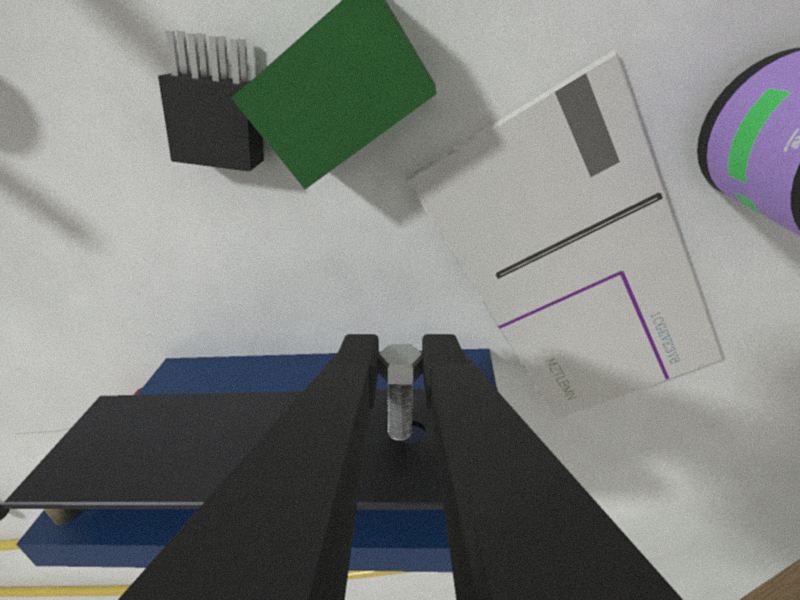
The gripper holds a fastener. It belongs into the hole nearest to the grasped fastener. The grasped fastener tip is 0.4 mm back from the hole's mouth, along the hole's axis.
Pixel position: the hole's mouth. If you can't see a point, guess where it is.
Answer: [411, 431]
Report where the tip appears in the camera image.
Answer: [399, 432]
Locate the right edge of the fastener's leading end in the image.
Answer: [411, 431]
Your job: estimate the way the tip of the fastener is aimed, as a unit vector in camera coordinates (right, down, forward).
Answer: [-0.01, 0.89, 0.45]
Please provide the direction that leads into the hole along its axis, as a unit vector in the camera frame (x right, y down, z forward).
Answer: [0.08, 0.86, 0.51]
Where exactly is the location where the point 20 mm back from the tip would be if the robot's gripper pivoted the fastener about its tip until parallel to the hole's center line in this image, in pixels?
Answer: [392, 370]
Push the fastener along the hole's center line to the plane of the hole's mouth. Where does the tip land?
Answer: [400, 433]
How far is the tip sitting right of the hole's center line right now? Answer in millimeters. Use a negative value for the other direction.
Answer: -3
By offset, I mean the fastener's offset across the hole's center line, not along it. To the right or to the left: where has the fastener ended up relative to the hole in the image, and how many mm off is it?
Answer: To the left, 3 mm
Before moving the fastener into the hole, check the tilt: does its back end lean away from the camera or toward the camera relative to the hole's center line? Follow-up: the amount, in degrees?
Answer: Away, 3.3°
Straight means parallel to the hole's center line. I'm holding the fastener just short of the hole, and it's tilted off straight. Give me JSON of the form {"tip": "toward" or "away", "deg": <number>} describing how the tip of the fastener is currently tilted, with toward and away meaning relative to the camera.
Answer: {"tip": "toward", "deg": 3.3}
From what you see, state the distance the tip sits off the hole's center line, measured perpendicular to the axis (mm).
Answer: 3 mm
